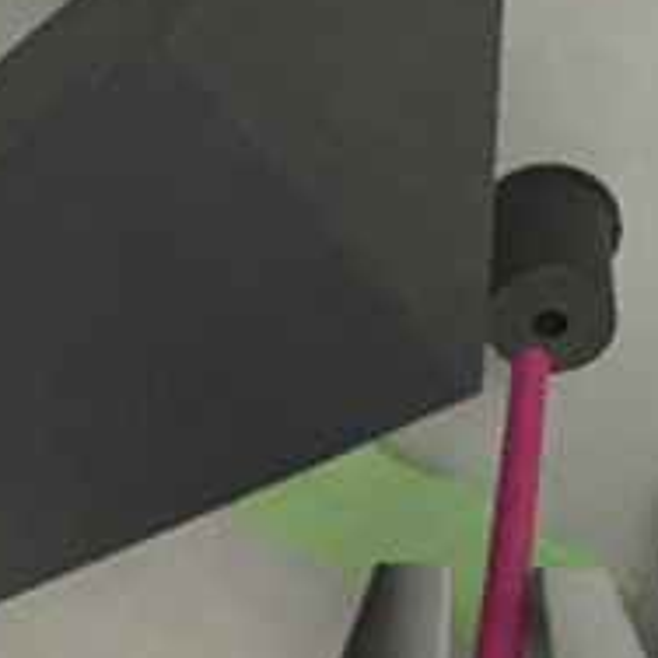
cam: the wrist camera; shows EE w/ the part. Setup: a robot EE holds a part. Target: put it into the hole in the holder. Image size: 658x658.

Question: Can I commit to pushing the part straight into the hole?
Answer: Not yet. Tilt the part's back end 3° right, pivoting on its tip. Move the part 2.5 mm right and 1.4 mm away from the camera. Then slide it straight in.

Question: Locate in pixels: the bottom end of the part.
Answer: [530, 363]

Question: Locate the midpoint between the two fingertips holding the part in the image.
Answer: [486, 598]

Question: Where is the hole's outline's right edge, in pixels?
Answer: [568, 324]

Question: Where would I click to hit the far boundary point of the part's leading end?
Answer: [530, 377]

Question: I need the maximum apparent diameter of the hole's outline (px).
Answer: 37 px

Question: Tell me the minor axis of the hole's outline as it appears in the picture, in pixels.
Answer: 29 px

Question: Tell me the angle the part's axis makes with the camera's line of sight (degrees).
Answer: 40°

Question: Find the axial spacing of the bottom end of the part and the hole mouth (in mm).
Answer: 9.3 mm

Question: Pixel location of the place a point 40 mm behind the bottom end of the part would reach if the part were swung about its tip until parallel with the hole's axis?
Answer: [524, 632]

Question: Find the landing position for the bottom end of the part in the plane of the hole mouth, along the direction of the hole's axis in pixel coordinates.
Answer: [531, 316]
